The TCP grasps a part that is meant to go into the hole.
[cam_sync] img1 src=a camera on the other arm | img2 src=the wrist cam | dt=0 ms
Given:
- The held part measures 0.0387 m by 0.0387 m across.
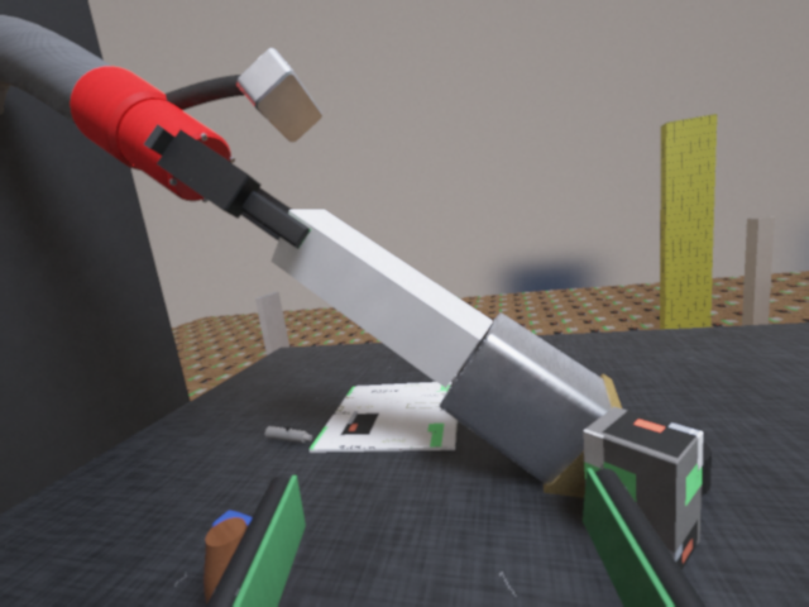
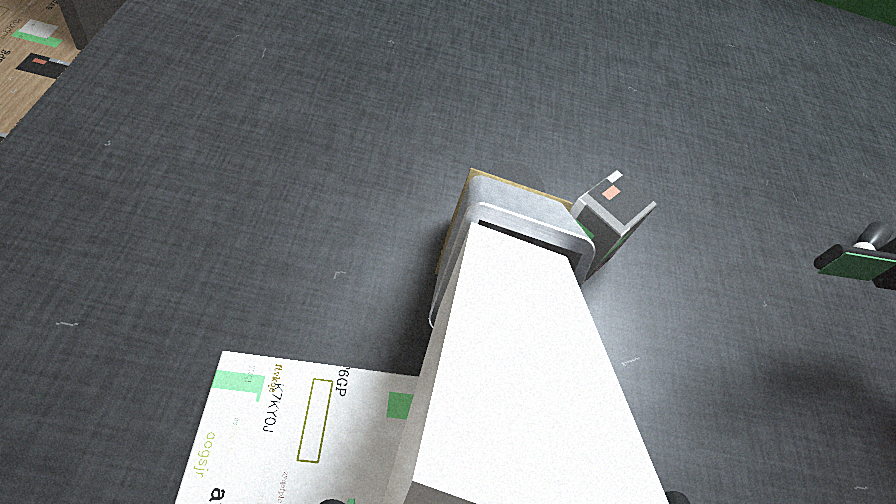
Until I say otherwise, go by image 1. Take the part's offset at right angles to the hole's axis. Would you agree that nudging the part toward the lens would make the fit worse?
No
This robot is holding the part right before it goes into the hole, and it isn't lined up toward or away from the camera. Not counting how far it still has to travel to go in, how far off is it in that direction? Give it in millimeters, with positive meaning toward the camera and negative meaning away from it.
-4.3 mm
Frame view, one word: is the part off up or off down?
up
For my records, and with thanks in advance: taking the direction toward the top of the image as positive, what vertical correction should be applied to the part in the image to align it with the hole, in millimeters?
-1.2 mm
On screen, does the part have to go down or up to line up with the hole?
Down
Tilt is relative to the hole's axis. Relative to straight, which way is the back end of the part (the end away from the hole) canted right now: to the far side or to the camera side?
Far side
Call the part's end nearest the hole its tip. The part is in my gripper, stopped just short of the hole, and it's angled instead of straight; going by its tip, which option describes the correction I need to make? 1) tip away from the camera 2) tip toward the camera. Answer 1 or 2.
1
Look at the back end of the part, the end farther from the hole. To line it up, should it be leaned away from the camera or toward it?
Toward it
